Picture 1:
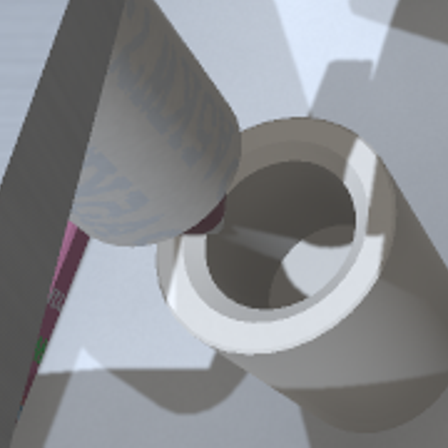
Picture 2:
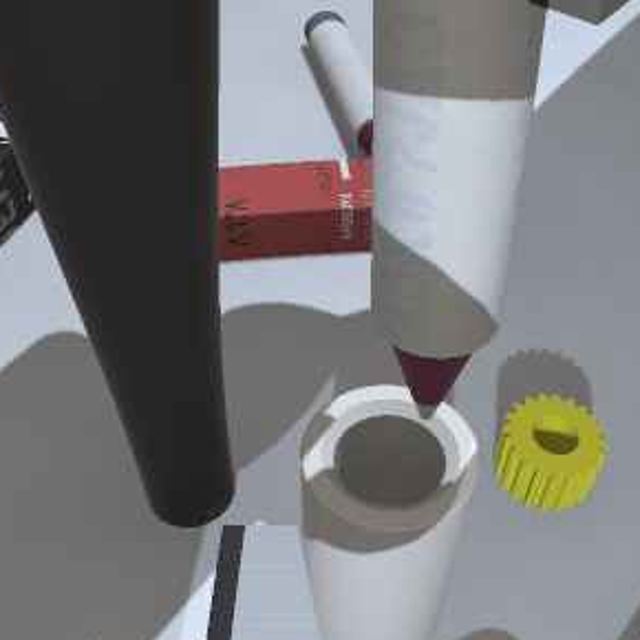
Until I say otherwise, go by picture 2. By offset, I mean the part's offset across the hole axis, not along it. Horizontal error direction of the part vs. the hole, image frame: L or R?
R
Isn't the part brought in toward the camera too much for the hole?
No
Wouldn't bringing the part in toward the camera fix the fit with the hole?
Yes
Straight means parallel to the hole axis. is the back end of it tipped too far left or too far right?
left
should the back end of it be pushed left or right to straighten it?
right
